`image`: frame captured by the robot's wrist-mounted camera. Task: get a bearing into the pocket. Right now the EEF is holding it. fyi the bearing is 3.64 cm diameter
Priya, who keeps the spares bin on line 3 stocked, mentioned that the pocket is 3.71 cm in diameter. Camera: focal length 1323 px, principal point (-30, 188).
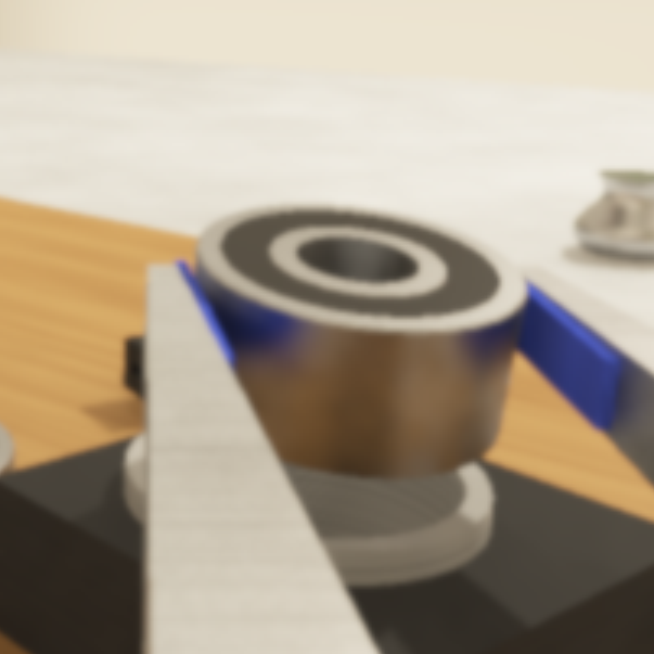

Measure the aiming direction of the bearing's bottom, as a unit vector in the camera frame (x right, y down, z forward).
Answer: [-0.03, 0.94, 0.35]
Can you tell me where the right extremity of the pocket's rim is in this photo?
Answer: (466, 486)
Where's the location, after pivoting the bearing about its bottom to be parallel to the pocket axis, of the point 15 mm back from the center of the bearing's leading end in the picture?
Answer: (344, 272)
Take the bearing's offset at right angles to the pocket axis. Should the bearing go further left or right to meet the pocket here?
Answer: left
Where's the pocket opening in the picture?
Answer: (303, 469)
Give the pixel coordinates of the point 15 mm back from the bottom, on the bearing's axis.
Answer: (354, 279)
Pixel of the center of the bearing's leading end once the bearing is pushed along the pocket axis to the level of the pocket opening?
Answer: (333, 473)
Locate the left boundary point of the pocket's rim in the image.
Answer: (150, 453)
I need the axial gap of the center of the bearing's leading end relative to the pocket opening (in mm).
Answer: 9.9 mm
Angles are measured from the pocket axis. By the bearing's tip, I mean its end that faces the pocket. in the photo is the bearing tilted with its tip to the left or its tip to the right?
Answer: left
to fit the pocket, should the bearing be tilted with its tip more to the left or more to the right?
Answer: right
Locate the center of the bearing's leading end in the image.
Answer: (337, 394)
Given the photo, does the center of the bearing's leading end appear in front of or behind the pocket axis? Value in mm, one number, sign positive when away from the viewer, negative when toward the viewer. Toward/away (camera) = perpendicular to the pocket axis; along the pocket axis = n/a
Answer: -0.4
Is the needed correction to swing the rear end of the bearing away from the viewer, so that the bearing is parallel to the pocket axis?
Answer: Yes
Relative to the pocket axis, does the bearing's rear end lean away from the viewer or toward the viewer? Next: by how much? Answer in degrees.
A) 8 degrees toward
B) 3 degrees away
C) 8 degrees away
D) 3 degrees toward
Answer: A
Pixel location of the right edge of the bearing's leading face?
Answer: (499, 419)
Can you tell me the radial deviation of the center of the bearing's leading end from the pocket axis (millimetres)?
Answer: 3.5 mm
